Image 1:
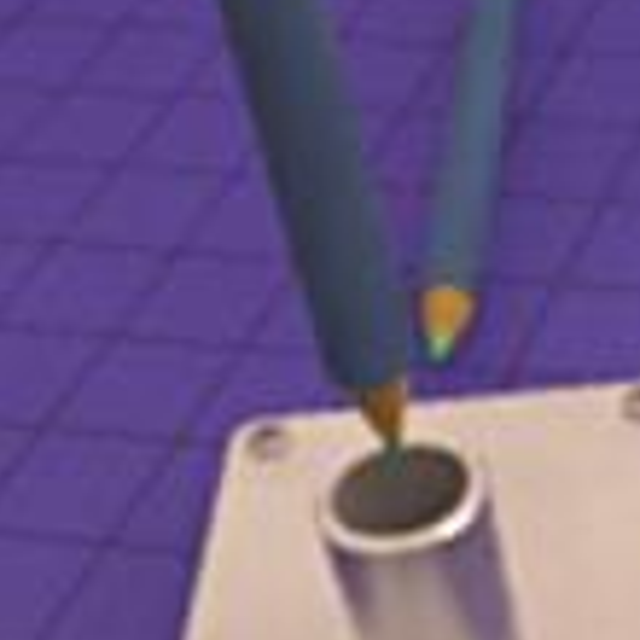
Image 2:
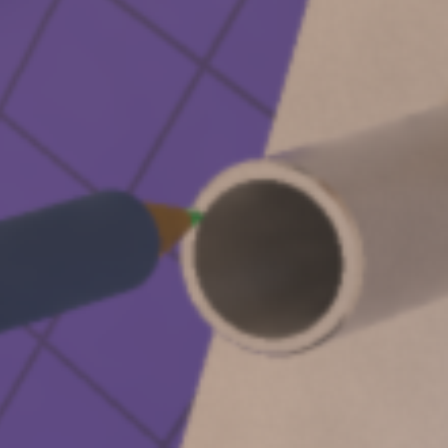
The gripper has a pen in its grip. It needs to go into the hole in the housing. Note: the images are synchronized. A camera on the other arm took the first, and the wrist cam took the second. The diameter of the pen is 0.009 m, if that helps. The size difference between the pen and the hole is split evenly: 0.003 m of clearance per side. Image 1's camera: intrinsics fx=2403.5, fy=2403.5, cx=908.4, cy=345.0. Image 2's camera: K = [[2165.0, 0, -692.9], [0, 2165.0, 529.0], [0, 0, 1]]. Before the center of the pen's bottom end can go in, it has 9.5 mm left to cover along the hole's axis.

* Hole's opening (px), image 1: (400, 490)
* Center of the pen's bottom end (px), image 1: (396, 454)
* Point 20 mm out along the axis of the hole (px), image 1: (359, 342)
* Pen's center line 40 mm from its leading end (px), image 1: (305, 124)
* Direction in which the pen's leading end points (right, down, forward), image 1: [0.07, 0.78, 0.62]
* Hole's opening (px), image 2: (266, 259)
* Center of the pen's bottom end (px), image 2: (198, 215)
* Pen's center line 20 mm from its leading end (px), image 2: (55, 259)
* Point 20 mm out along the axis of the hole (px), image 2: (131, 305)
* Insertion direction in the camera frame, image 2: [0.81, -0.26, 0.52]
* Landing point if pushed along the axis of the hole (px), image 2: (261, 196)
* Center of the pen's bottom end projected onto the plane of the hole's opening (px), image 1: (415, 523)

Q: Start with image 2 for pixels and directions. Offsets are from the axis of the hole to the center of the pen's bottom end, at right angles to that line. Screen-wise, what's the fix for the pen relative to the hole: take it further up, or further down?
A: Take it further down on the screen.

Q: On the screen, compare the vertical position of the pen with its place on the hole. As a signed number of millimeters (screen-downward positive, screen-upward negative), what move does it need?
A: +5.7 mm

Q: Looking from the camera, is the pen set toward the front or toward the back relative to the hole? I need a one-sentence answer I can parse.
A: It is set toward the front.

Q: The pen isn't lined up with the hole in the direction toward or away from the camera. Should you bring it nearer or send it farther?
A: Farther
